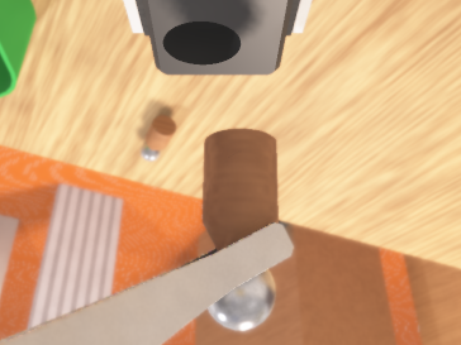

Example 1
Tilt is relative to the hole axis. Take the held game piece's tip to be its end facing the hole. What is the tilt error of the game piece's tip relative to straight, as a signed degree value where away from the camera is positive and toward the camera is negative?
-3.1°

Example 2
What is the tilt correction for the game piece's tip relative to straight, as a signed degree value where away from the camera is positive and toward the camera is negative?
+3.1°

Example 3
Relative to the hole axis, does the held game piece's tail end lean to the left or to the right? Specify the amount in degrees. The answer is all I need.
left, 1.2°

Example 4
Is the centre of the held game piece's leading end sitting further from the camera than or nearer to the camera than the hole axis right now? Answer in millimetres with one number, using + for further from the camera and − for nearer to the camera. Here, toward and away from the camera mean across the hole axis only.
10.2

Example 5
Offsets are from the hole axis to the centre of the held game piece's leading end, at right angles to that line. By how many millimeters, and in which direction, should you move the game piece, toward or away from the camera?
10.2 mm toward the camera

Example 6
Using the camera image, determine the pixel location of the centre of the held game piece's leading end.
[240, 141]

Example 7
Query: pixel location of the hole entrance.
[202, 44]

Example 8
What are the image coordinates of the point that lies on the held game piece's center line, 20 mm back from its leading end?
[240, 216]

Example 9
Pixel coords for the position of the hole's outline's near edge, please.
[200, 21]

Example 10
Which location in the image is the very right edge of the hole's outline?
[240, 44]

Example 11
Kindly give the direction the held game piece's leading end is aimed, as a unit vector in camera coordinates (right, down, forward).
[0.02, -0.92, 0.39]

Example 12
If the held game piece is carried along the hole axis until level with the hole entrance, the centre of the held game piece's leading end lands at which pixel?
[238, 64]

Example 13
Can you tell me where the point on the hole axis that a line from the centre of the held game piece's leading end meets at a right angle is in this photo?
[200, 124]

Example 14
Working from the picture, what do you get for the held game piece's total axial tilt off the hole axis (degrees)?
3.3°
